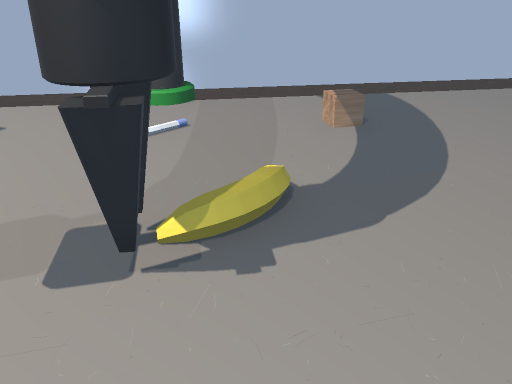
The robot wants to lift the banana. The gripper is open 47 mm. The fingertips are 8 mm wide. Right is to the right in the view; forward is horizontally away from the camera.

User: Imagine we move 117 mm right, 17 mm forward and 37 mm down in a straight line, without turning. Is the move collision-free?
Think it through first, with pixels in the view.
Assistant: Path of the gripper's tip: (132, 230) to (316, 265)
Height above the table: 15 mm to -22 mm
After 24 mm, a finger hits the banana at (177, 217).
Answer: No
